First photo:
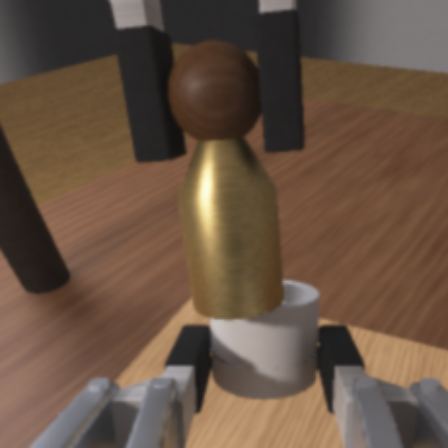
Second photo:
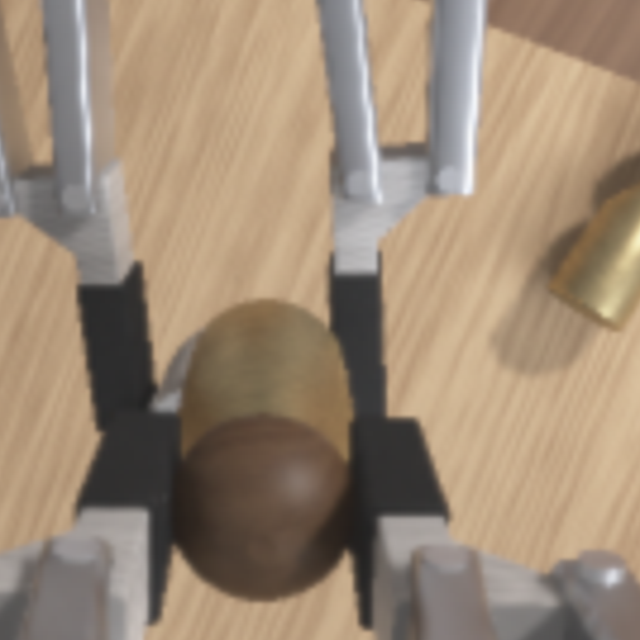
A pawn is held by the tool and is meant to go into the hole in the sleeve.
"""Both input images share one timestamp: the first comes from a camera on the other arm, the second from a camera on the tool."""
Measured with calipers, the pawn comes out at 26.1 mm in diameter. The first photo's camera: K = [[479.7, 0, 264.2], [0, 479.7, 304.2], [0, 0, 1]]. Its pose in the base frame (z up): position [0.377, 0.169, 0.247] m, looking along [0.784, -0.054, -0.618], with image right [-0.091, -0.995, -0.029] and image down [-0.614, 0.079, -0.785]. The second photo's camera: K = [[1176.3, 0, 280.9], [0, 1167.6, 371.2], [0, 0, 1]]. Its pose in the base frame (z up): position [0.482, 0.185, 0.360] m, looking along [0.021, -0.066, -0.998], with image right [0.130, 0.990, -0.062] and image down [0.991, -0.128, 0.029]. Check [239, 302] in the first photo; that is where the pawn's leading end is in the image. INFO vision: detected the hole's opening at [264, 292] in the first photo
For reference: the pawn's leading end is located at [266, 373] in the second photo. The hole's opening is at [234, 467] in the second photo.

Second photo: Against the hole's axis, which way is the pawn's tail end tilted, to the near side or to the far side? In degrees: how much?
near side, 5.8°
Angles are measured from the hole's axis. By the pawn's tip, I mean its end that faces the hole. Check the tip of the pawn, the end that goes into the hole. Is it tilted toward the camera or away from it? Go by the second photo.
Away from it
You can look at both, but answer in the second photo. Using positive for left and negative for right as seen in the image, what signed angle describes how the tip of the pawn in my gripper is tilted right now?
3.2°
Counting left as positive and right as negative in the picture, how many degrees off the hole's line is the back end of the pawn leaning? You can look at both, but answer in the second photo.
-3.2°
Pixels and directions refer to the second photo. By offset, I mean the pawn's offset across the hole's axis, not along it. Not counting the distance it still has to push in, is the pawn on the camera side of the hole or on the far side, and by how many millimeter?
On the camera side, 20.1 mm.
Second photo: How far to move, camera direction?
20.1 mm away from the camera.
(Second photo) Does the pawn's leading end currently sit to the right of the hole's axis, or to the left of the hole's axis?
right
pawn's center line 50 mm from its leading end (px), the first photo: [218, 114]
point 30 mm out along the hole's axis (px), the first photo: [264, 197]
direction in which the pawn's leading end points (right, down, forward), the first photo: [0.08, 0.92, 0.37]
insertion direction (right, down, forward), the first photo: [0.00, 0.96, 0.30]
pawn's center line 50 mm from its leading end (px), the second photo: [263, 492]
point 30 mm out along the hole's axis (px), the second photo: [213, 557]
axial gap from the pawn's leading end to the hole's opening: 2.4 mm
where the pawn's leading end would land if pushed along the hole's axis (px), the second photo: [267, 367]
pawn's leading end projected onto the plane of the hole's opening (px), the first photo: [239, 309]
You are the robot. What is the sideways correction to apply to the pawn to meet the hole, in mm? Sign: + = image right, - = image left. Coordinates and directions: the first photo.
+7.8 mm
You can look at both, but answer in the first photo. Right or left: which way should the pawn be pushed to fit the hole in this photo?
It should be pushed to the right.
